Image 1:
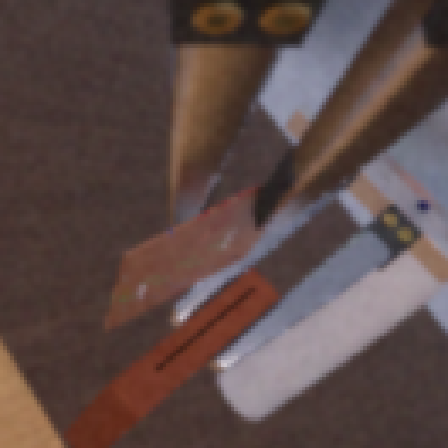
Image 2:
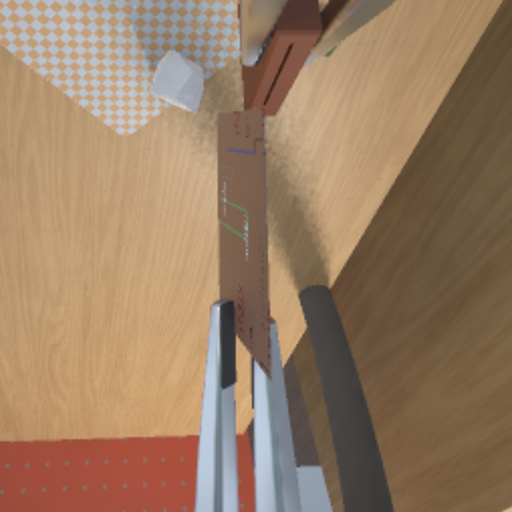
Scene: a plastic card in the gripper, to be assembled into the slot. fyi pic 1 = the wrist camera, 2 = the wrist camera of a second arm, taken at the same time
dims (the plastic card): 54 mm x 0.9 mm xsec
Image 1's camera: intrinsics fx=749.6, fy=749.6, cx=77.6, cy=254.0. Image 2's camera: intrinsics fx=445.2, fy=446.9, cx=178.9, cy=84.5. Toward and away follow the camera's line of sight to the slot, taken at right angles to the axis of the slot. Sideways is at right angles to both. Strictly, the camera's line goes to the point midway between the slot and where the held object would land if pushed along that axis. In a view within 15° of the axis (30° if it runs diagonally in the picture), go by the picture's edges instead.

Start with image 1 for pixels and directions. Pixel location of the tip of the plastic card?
(175, 293)
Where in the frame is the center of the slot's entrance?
(207, 326)
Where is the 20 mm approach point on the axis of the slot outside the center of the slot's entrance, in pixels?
(232, 302)
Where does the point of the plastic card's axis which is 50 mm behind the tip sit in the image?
(201, 248)
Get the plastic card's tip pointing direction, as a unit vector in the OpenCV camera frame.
[-0.02, 0.29, 0.96]
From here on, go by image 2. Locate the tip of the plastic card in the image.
(236, 111)
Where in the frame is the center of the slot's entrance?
(275, 79)
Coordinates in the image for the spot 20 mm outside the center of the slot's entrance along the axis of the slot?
(280, 127)
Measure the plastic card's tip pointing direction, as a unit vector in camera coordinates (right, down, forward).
[-0.01, -0.99, 0.11]
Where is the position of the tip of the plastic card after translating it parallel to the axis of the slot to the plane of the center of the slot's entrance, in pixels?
(235, 87)
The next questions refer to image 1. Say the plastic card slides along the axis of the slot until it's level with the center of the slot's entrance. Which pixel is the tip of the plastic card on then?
(164, 306)
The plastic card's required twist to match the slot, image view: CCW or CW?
CCW
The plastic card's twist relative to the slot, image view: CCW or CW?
CW
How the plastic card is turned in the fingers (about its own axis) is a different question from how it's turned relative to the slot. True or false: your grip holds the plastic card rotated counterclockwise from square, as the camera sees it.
True
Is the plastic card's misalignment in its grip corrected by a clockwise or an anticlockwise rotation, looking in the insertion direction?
Clockwise
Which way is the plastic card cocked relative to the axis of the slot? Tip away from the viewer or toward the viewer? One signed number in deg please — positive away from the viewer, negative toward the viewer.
19
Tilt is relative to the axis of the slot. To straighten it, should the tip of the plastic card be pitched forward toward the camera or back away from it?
The tip should be pitched forward toward the camera.
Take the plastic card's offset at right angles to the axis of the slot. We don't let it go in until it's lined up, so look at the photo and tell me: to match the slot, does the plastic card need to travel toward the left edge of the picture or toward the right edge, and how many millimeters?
Toward the right edge, 15.6 mm
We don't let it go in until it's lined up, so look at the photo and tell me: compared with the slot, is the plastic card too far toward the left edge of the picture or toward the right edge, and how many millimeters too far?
Toward the left edge, 15.6 mm
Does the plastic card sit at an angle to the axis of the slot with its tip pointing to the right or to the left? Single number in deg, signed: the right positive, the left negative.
2
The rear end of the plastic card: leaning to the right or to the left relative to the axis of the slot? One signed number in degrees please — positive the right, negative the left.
-2
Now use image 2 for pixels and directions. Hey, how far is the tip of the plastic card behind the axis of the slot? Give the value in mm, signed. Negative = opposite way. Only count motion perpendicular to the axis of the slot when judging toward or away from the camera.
4.9
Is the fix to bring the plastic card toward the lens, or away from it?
Toward the lens, 4.9 mm.
